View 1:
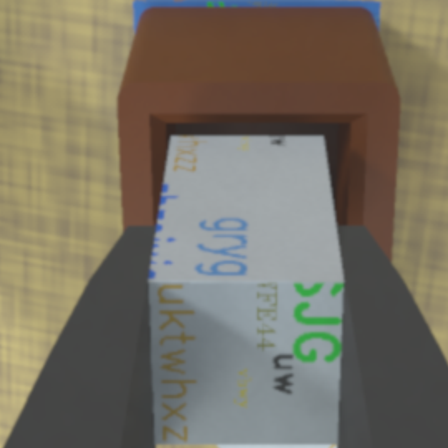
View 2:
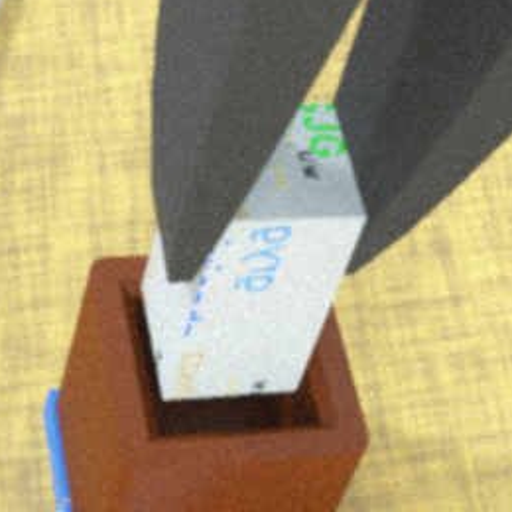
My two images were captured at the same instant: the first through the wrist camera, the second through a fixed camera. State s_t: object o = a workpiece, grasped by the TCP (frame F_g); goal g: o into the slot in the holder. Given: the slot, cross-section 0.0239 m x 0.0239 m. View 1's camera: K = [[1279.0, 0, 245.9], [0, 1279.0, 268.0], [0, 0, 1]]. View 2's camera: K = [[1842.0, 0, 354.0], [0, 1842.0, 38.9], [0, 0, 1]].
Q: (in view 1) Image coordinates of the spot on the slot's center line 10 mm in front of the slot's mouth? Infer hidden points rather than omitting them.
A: (258, 246)
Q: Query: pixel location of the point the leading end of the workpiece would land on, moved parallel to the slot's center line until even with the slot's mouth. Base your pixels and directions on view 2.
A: (215, 343)
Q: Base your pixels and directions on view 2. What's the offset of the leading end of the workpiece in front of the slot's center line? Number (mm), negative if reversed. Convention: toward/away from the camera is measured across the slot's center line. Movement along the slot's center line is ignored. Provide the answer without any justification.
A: -1
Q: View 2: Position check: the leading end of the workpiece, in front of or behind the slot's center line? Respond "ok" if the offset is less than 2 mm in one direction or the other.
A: ok
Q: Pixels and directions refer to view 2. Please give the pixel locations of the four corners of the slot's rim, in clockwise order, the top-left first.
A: (133, 288), (288, 281), (324, 417), (160, 430)
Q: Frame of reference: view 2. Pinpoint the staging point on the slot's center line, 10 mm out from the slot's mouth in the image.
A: (242, 312)
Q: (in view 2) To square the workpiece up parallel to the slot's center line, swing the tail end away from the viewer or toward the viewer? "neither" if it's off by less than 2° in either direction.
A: neither
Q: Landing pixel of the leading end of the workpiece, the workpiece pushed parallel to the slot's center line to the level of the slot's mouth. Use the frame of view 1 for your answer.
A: (247, 201)
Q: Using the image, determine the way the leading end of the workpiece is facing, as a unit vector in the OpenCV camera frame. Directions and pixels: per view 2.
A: [-0.25, 0.68, 0.69]
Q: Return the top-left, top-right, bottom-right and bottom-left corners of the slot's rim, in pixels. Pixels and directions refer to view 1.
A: (164, 127), (352, 127), (345, 293), (169, 293)
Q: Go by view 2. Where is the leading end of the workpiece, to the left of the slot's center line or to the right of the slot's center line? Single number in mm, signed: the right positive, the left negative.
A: -2
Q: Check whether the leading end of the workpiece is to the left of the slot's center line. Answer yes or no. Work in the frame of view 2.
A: Yes
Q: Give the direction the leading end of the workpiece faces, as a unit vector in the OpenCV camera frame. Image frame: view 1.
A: [0.00, -0.45, 0.89]
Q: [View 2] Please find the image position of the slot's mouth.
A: (227, 352)
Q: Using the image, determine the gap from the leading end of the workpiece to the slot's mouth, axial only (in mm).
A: 1 mm
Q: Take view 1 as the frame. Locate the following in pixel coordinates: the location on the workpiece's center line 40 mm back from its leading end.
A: (246, 364)
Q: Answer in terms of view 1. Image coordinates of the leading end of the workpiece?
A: (247, 205)
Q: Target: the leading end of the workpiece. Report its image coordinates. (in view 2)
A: (217, 337)
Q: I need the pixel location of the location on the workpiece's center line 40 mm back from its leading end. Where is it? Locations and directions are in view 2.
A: (278, 162)
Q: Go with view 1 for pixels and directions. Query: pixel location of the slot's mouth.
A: (258, 213)
